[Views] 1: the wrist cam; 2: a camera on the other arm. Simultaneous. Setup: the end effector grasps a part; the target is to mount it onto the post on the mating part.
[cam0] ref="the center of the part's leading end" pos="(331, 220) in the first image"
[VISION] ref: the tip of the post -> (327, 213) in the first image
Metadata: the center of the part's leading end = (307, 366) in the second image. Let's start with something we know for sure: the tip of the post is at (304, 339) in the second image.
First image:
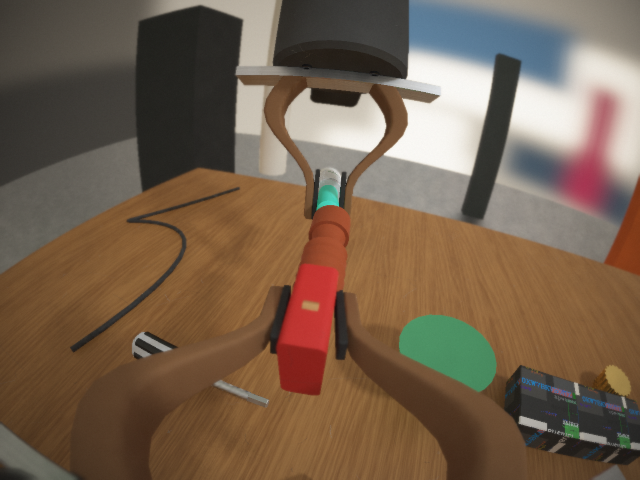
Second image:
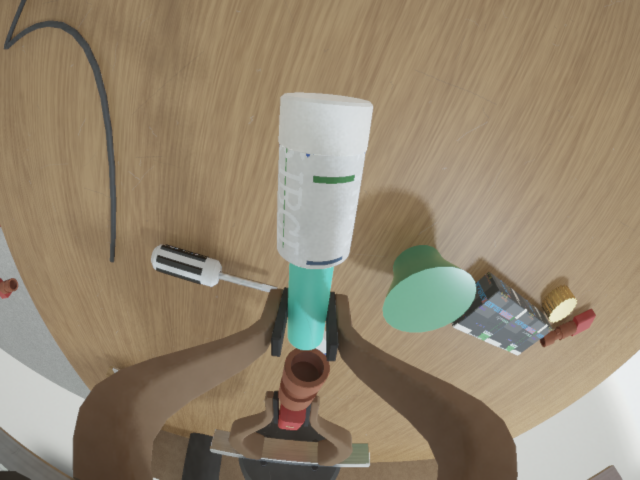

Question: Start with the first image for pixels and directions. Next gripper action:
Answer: Tilt the part's back end 6.5° right and 12.0° to the near side, pivoting on its leading end. Shift the part 1.8 mm left and 1.3 mm to the far side. Then push it straight on.
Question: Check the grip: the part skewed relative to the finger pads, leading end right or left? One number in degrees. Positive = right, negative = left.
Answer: 5.3
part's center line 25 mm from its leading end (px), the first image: (324, 257)
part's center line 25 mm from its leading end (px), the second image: (299, 385)
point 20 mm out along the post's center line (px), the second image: (302, 371)
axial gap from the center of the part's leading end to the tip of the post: 13.7 mm
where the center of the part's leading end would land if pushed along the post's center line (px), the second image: (309, 343)
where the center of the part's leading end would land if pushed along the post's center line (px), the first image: (331, 210)
